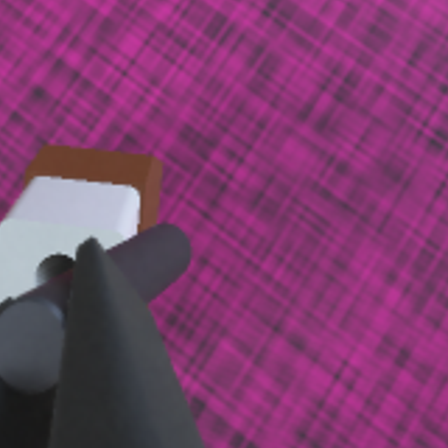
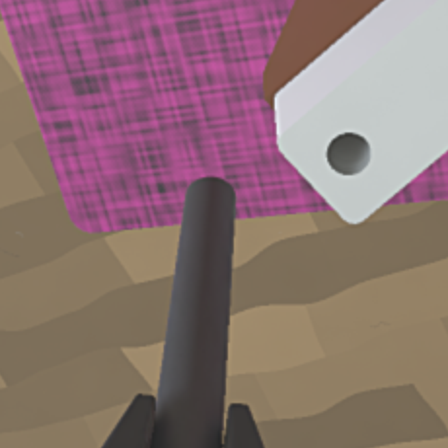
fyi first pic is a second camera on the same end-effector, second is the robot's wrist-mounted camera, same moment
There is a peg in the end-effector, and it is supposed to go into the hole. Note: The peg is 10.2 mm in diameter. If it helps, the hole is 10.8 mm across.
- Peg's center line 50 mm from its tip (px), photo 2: (190, 400)
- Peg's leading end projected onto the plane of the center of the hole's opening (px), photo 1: (174, 196)
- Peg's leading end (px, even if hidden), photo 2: (210, 196)
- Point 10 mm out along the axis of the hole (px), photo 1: (50, 296)
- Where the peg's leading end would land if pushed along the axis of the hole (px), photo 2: (217, 137)
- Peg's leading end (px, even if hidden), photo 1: (165, 251)
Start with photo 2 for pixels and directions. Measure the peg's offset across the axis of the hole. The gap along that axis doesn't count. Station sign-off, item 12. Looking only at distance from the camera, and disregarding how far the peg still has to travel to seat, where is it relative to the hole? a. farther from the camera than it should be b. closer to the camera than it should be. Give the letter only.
b
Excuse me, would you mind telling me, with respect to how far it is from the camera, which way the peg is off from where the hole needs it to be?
Too near the camera
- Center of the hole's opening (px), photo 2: (348, 154)
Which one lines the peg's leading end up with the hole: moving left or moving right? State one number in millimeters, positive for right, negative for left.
30.7
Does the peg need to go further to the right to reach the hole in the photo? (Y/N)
Y
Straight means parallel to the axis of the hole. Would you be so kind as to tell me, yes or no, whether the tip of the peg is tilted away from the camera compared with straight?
No
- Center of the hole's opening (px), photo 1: (58, 278)
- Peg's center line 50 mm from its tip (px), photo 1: (91, 302)
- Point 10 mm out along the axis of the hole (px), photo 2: (353, 169)
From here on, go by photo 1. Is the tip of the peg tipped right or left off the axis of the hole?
Right
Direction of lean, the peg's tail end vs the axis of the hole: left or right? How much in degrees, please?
Left, 12°
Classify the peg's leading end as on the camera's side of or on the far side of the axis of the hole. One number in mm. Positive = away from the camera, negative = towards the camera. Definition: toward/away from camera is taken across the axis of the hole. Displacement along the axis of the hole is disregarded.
-25.2
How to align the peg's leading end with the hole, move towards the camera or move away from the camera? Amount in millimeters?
Away, 25.2 mm
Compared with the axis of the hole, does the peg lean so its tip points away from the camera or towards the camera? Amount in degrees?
Away, 8°
